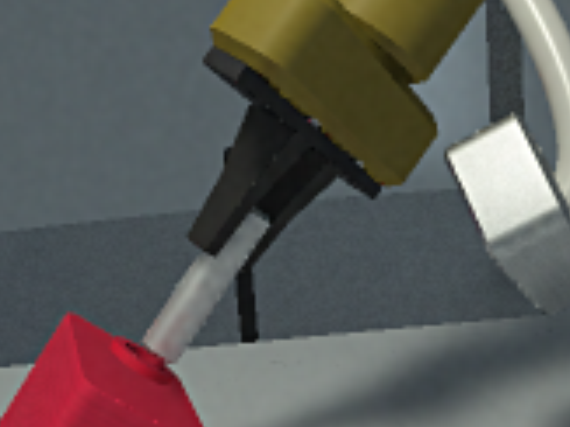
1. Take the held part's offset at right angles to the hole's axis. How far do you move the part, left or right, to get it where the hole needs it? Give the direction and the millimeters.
2.9 mm left

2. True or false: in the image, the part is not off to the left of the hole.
True

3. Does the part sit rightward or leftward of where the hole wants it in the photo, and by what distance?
Rightward, 2.9 mm
